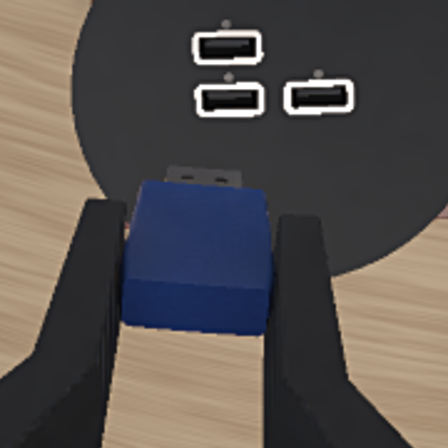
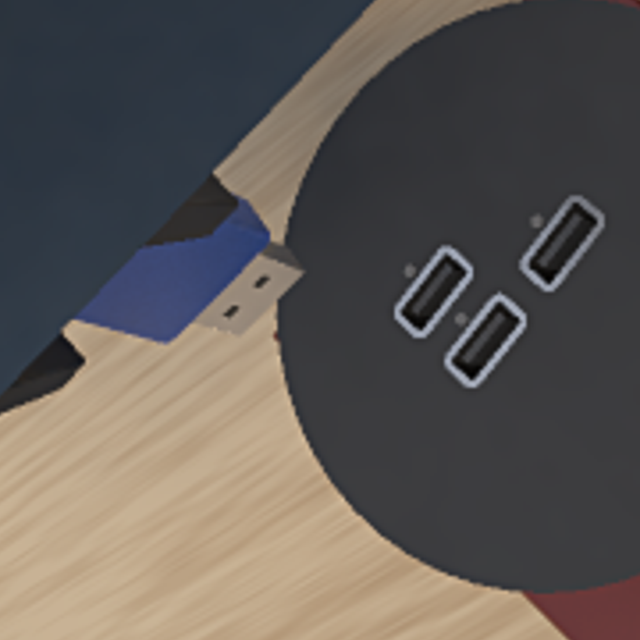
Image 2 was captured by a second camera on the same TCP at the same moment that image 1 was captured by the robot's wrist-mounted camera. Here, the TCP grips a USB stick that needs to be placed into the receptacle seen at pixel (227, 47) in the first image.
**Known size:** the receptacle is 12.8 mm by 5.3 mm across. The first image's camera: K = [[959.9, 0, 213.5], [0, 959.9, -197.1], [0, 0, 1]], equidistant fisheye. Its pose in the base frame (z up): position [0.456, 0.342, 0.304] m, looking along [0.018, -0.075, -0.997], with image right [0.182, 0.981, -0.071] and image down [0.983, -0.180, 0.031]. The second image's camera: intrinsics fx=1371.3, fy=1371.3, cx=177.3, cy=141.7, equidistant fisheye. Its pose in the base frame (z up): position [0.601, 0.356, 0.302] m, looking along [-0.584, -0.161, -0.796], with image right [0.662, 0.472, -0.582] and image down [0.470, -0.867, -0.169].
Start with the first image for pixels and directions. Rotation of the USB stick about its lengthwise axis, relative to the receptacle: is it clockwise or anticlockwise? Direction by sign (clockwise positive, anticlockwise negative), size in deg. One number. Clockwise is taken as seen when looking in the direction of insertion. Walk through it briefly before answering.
Across its tip, its midline runs from (167, 177) to (240, 183)
Matched to the receptacle, that would run from (167, 181) to (240, 179)
So it's rolled about 7° clockwise
Answer: 7
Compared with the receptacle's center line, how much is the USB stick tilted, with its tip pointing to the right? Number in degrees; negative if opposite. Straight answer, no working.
-2
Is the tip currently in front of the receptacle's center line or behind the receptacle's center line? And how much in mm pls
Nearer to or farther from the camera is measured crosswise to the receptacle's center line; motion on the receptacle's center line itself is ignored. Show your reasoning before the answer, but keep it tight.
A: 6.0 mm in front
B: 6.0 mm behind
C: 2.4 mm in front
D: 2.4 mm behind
The first image: tip at (203, 180), receptacle at (227, 47)
The second image: tip at (263, 292), receptacle at (433, 292)
Let g be the gap along the axis, d the offset away from the first image's camera, and s the offset to the right in the first image
s ≈ 0.6 mm
In the first image it looks 22.4 mm out along the axis: 0.29 g + 0.96 d - 0.01 s = 22.4
In the second image it looks 20.5 mm out along the axis: 0.43 g - 0.65 d - 0.62 s = 20.5
Solving: g = 57.5 mm, d = 6.0 mm
Answer: B
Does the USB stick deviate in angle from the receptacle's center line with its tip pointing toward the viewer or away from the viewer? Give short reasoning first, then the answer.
If it were straight, the USB stick would be seen about 25° from end-on
It's seen about 19° from end-on
Its back end leans 25 - 19 = 6° toward the viewer, so its tip points away from the viewer
Answer: Away
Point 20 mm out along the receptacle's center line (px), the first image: (221, 75)
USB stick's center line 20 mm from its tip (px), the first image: (200, 224)
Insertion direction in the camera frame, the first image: [0.07, -0.03, 1.00]
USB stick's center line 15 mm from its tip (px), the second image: (191, 267)
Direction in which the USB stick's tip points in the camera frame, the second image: [0.60, 0.27, 0.75]
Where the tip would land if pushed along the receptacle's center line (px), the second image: (456, 319)
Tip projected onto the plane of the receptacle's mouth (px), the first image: (225, 73)
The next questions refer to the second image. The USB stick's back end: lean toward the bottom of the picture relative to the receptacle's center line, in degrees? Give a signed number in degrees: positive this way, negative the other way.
-6
